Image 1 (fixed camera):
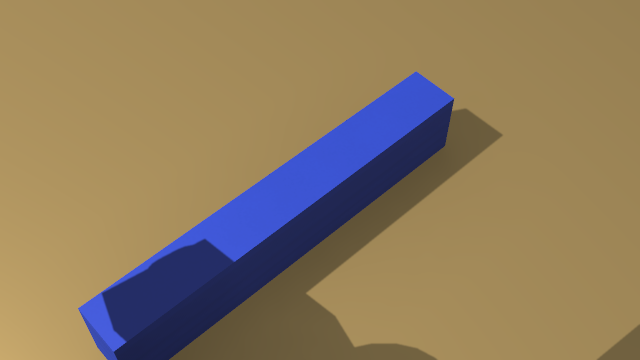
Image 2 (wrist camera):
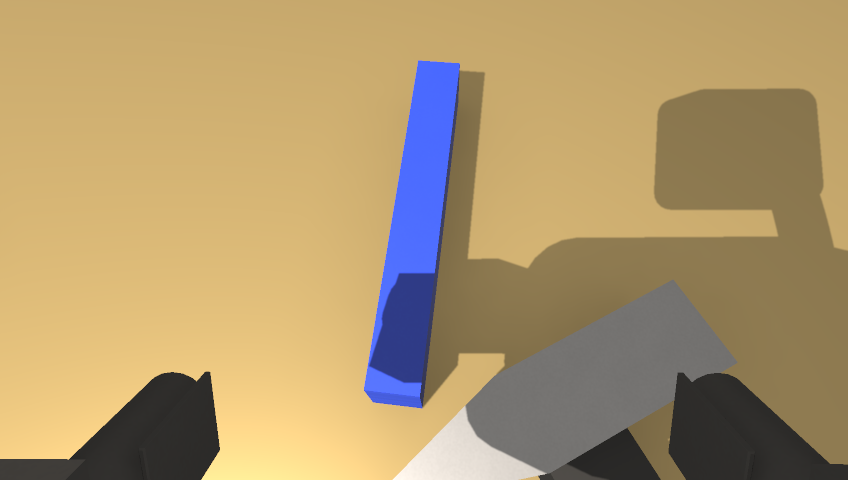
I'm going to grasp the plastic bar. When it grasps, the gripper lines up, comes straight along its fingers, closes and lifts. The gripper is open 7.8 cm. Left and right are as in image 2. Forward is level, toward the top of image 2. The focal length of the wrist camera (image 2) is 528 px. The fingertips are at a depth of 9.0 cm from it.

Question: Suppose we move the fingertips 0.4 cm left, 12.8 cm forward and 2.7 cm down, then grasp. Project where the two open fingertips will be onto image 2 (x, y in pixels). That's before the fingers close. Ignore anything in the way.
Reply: (302, 11) and (545, 6)

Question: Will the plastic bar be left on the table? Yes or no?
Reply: Yes

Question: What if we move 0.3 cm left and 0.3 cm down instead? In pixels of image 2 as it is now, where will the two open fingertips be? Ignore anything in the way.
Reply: (205, 414) and (645, 415)

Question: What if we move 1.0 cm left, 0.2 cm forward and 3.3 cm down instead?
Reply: (229, 424) and (568, 425)
